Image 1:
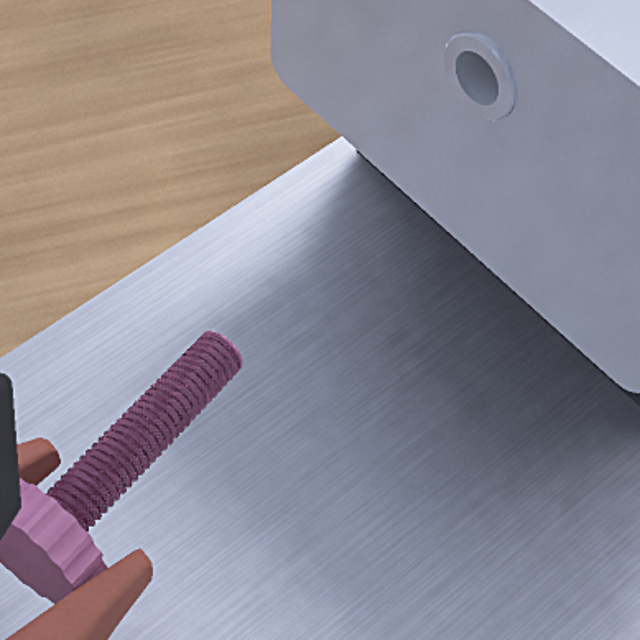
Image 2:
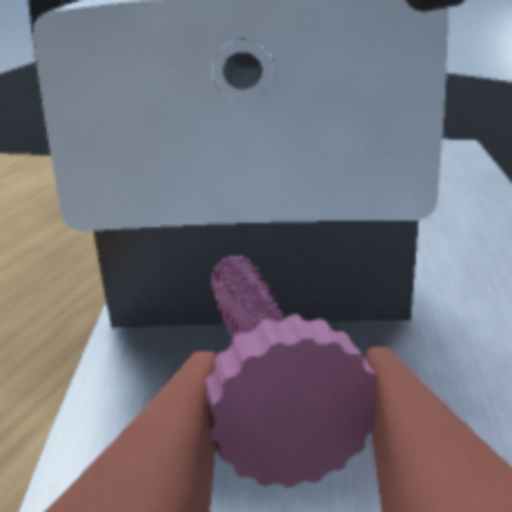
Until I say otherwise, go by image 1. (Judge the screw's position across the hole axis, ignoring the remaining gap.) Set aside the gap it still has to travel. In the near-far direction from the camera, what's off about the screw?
It's too far from the camera.
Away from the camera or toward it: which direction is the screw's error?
Away from the camera.
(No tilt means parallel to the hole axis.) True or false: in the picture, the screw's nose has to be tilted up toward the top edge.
False
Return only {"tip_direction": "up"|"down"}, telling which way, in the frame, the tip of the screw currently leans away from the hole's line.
{"tip_direction": "up"}
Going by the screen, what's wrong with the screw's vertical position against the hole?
It's low
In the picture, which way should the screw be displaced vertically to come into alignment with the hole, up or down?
Up
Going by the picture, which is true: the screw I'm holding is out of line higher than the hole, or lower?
lower
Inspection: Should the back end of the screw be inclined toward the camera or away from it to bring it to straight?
The back end should be inclined 12° away from the camera.
